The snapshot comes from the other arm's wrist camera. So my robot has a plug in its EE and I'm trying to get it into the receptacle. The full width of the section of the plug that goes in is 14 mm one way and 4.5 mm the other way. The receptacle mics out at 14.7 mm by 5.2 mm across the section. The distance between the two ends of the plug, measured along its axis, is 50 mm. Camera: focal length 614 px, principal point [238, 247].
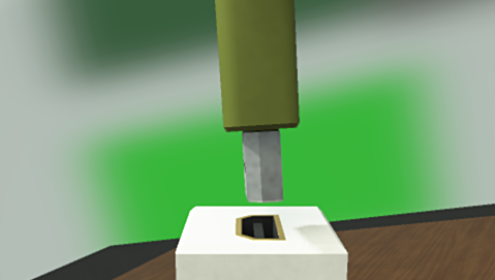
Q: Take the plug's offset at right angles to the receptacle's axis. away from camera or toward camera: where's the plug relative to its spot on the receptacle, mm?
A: toward camera, 5.8 mm
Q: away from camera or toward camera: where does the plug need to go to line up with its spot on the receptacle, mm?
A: away from camera, 5.8 mm
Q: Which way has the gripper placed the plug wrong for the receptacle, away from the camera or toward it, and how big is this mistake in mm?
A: Toward the camera, 5.8 mm.
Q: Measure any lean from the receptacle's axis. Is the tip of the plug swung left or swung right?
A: It's swung right.
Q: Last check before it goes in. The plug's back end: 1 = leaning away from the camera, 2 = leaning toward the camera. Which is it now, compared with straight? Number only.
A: 1
